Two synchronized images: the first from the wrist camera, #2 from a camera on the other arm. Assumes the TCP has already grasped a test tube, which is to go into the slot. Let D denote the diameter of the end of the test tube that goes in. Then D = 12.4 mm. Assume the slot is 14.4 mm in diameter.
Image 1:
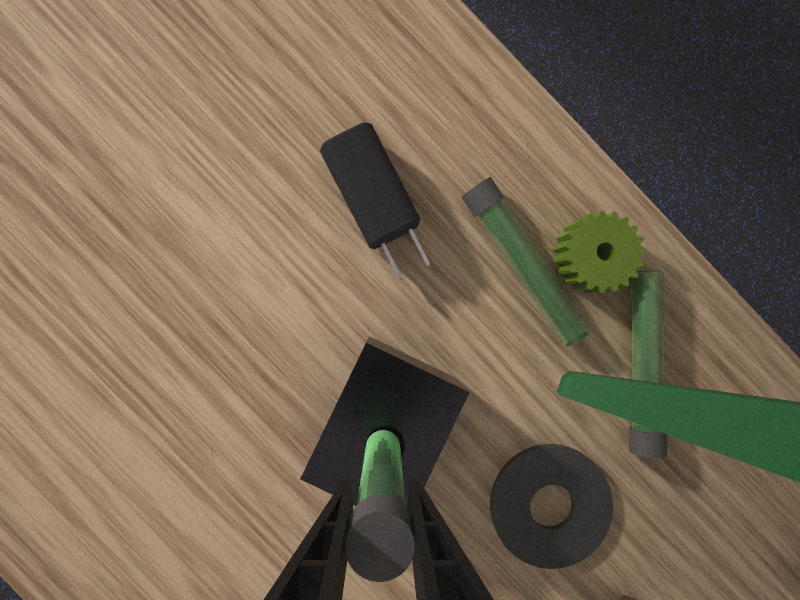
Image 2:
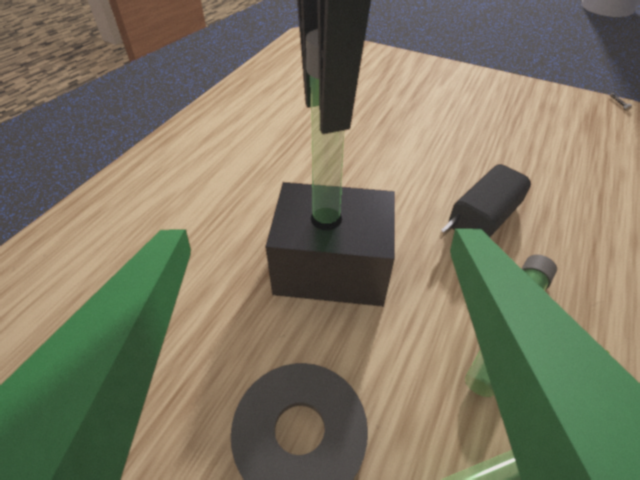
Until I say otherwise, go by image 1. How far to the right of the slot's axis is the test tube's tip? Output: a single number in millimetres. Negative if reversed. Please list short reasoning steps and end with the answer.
Tip at (383, 446), slot at (385, 445)
Gap along the axis ≈ 2.1 mm
Pushed straight in, it lands at (383, 445)
Its miss has a component of 2.2 px left
Scale that way ≈ 2.75 px/mm
Offset = 2.2 / 2.75 = 0.8 mm
Final answer: -0.8
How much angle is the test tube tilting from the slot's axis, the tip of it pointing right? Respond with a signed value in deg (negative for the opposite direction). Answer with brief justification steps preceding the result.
Tip at (383, 446)
50 mm back along its center line: (381, 498)
If it were straight, that would be at (382, 498)
The difference has a component of 0.8 px left
At about 3.77 px/mm, that's 0.8 / 3.77 = 0.2 mm
Its tail end leans asin(0.2 / 50) = 0° that way
Final answer: 0
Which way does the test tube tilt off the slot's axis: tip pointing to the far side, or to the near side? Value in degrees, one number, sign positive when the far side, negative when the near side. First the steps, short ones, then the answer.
Tip at (383, 446)
50 mm back along its center line: (381, 498)
If it were straight, that would be at (382, 498)
The difference has a component of 0.3 px to the far side
At about 3.78 px/mm, that's 0.3 / 3.78 = 0.1 mm
Its tail end leans asin(0.1 / 50) = 0° that way
Final answer: 0
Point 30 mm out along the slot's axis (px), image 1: (385, 472)
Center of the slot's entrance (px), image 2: (326, 218)
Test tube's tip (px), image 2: (326, 214)
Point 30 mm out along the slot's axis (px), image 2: (327, 166)
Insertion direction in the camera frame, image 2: [-0.01, 0.66, 0.75]
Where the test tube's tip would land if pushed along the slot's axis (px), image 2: (326, 217)
